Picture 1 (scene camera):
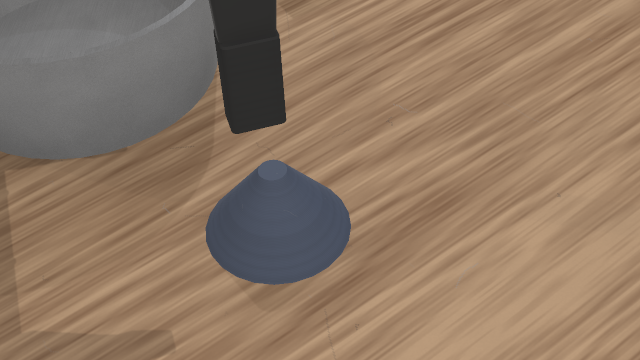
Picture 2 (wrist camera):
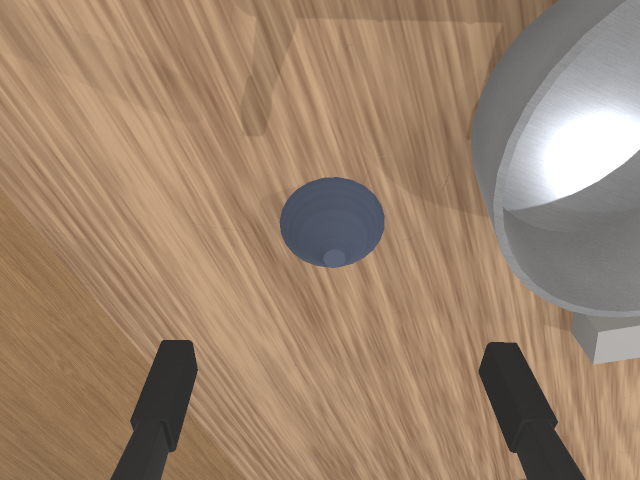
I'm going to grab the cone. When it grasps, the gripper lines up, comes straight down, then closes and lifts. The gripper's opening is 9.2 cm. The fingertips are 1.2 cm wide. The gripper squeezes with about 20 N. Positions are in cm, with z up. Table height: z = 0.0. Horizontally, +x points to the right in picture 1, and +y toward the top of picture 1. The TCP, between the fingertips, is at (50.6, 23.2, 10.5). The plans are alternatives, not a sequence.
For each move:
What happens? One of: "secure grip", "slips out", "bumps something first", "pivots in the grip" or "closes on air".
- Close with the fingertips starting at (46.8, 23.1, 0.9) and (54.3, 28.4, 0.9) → slips out
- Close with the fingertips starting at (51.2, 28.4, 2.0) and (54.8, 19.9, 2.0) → slips out
